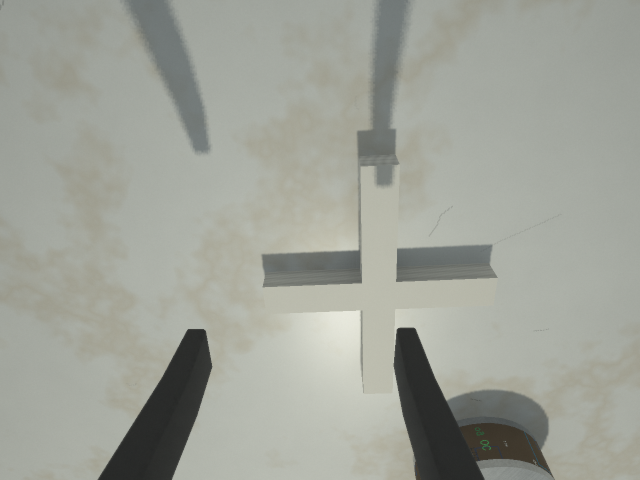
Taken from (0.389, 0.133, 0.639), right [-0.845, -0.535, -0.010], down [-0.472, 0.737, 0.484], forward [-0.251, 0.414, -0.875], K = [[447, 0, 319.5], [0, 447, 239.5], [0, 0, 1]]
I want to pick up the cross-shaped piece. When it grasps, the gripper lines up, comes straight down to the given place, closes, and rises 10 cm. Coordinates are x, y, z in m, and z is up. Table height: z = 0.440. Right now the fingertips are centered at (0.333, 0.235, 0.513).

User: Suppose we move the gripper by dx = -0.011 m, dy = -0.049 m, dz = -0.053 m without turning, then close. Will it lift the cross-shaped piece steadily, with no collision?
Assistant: No
